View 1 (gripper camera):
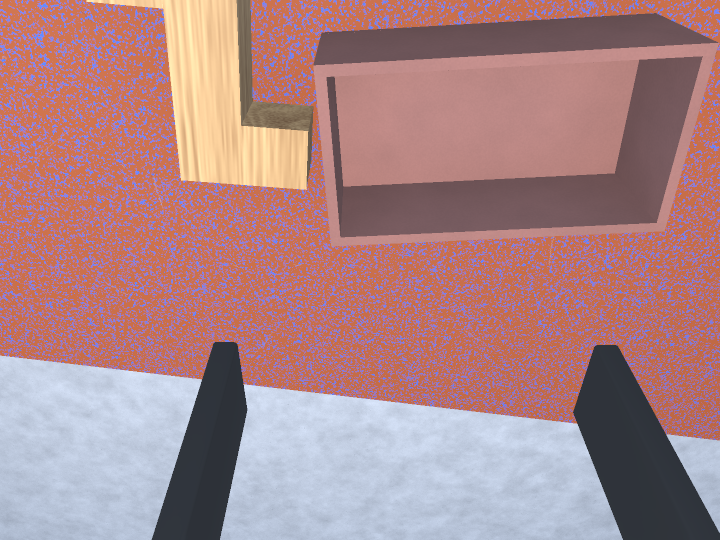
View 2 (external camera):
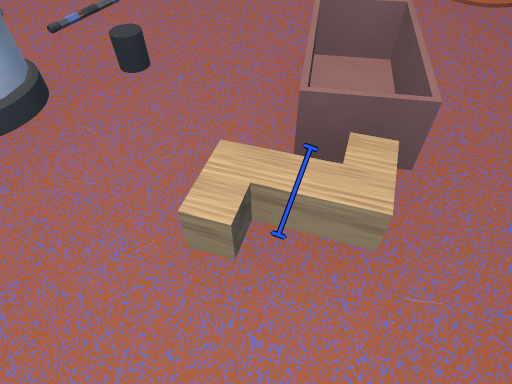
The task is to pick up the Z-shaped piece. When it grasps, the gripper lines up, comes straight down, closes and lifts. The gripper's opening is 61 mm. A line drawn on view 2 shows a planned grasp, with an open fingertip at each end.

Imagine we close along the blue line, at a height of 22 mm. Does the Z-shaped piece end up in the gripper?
Yes

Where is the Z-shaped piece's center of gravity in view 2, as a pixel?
(295, 192)
